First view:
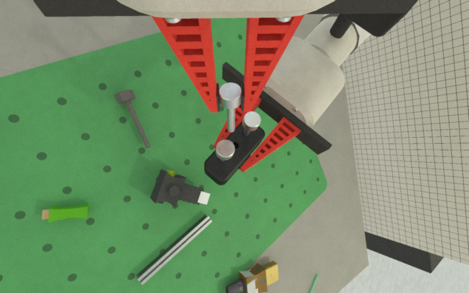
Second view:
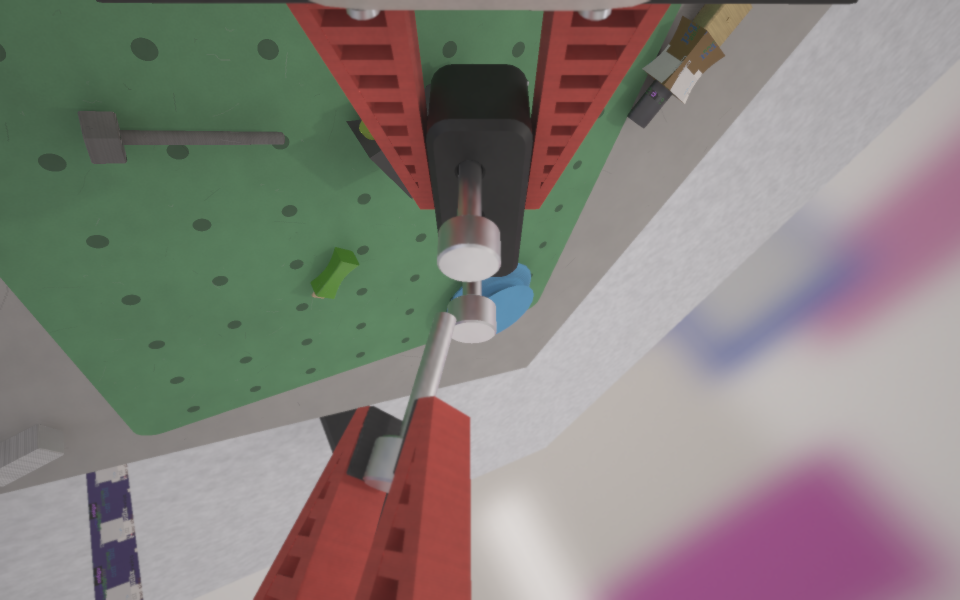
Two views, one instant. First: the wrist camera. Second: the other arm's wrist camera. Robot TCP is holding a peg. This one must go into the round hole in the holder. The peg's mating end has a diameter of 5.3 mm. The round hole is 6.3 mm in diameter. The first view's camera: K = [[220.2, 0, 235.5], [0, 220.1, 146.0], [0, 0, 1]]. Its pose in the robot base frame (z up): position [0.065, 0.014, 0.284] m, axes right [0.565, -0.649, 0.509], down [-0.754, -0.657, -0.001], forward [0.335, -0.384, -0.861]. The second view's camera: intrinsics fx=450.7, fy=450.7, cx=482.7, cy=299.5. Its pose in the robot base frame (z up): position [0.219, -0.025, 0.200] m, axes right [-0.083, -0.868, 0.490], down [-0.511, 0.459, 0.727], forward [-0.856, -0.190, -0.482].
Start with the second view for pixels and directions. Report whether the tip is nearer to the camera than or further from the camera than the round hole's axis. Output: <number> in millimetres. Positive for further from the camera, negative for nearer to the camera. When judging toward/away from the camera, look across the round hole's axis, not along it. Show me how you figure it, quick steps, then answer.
The second view: tip at (445, 318), round hole at (471, 216)
The first view: tip at (231, 129), round hole at (234, 145)
Let g be the gap along the axis, d the offset away from the second view's camera, and s the offset to the right in the second view
s ≈ -5.9 mm
In the second view it looks 24.1 mm out along the axis: 0.75 g + 0.66 d + 0.02 s = 24.1
In the first view it looks 9.8 mm out along the axis: 0.35 g - 0.86 d - 0.37 s = 9.8
Solving: g = 29.5 mm, d = 3.2 mm
Final answer: 3.2
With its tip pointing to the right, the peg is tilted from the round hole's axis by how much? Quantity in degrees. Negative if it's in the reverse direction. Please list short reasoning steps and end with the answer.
Tip at (445, 318)
10 mm back along its center line: (434, 354)
If it were straight, that would be at (443, 356)
The difference has a component of 8.9 px to the left
At about 4.4 px/mm, that's 8.9 / 4.4 = 2.0 mm
Its back end leans asin(2.0 / 10) = 12° that way, so its tip points to the right
Final answer: 12
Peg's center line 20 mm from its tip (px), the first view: (230, 112)
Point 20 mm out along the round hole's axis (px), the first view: (238, 136)
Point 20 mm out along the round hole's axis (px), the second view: (470, 278)
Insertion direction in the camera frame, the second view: [-0.01, -0.86, 0.51]
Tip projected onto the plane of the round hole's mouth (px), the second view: (449, 223)
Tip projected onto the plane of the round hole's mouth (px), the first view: (227, 142)
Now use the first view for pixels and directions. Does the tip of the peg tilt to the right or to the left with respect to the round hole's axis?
Right
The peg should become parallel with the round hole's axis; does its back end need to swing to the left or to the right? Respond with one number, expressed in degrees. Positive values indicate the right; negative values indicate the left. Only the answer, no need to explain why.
9
